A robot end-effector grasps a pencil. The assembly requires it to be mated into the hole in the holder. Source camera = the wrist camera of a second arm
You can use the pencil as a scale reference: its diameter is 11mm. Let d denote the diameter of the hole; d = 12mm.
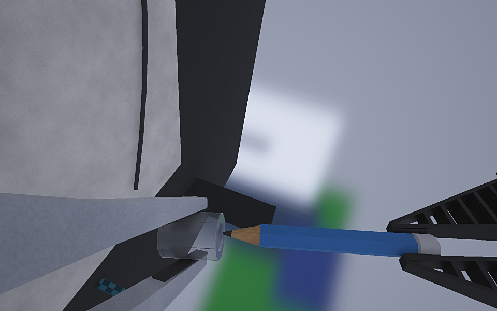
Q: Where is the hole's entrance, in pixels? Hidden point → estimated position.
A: (220, 236)
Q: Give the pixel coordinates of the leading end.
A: (222, 233)
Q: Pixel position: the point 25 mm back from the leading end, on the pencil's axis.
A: (275, 236)
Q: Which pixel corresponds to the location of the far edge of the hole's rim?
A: (223, 236)
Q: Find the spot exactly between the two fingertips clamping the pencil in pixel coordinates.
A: (395, 244)
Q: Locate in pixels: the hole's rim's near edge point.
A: (218, 236)
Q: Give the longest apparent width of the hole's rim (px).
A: 26
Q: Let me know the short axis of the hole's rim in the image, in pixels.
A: 5
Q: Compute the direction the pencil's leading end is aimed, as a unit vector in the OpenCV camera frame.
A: [-0.99, -0.04, 0.10]
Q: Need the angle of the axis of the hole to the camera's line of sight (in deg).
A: 78
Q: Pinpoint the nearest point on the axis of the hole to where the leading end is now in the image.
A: (222, 236)
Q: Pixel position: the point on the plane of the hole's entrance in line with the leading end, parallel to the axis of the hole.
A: (220, 232)
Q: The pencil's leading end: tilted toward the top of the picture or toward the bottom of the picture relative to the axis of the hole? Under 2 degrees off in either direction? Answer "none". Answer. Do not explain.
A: none
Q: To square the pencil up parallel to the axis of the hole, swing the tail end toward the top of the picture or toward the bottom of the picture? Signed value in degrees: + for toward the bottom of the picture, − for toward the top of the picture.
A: -1
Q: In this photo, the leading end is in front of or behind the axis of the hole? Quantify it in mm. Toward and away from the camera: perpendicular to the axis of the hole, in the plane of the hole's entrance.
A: Unclear from this view: somewhere between 4 mm in front and 7 mm behind. A closer look or another angle would help.
